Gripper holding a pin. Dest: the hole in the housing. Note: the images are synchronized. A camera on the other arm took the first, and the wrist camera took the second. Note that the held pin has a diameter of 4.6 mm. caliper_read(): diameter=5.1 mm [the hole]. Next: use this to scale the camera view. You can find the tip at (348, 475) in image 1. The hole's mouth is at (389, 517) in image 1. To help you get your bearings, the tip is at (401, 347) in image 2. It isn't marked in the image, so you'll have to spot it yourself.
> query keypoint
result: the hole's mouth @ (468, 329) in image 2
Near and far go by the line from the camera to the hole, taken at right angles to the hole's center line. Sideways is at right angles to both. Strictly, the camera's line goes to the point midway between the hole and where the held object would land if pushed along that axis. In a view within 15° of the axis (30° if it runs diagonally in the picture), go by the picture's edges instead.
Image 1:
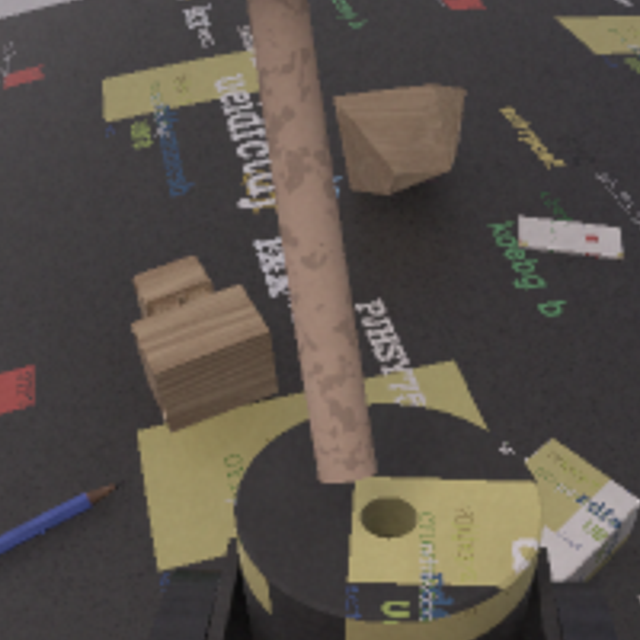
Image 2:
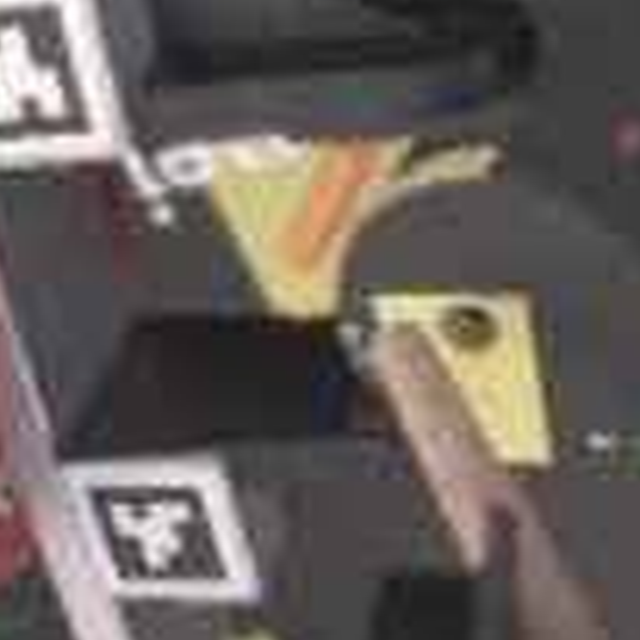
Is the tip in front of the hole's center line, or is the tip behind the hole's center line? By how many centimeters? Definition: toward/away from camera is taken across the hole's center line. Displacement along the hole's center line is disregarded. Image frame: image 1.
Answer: 0.3 cm in front
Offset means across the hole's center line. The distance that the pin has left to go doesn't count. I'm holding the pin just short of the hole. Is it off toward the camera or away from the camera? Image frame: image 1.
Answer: It's off toward the camera.
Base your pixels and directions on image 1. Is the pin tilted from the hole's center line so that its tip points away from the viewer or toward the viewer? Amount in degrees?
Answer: 29.8° toward
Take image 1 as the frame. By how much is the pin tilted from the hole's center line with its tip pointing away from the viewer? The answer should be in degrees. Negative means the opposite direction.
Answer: -29.8
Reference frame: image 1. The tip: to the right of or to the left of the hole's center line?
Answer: Left
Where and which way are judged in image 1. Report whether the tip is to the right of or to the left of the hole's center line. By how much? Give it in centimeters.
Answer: 0.3 cm left
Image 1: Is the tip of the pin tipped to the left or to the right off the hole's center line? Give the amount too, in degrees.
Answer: 8.9° right
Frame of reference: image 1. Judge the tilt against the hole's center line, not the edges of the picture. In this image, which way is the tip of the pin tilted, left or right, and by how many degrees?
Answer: Right, 8.9 degrees
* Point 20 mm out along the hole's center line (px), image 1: (395, 321)
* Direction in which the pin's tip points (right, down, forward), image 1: [0.14, 0.96, 0.26]
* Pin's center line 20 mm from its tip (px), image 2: (457, 455)
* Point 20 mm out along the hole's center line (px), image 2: (397, 485)
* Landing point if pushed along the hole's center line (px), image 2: (427, 294)
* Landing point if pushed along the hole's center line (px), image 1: (349, 540)
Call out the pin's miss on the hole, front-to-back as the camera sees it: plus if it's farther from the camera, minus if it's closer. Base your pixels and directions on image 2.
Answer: -1 mm
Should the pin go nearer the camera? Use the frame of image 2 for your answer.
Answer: No
